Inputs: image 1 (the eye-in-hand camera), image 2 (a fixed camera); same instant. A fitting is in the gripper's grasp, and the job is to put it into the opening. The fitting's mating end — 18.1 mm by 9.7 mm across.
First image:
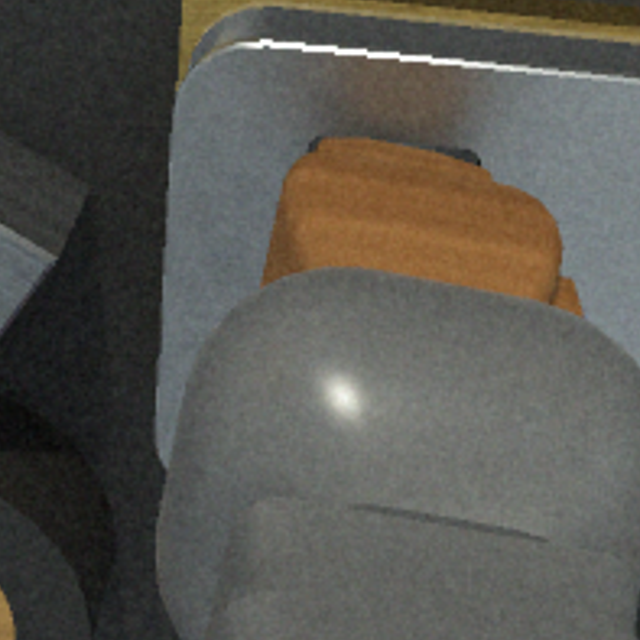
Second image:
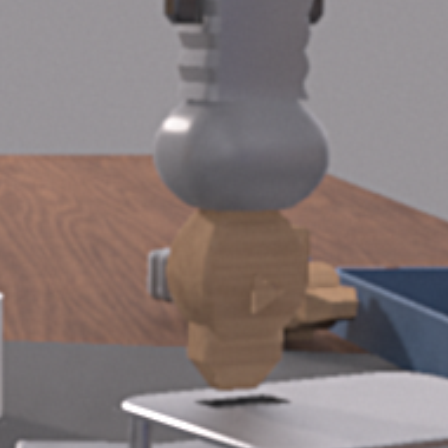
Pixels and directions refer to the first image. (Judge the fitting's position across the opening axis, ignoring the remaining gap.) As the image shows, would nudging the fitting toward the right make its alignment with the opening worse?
Yes

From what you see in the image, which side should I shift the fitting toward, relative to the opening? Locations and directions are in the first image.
The left

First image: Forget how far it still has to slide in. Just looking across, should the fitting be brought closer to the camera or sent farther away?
farther away

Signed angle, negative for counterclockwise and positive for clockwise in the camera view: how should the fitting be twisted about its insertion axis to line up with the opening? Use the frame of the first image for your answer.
-6°
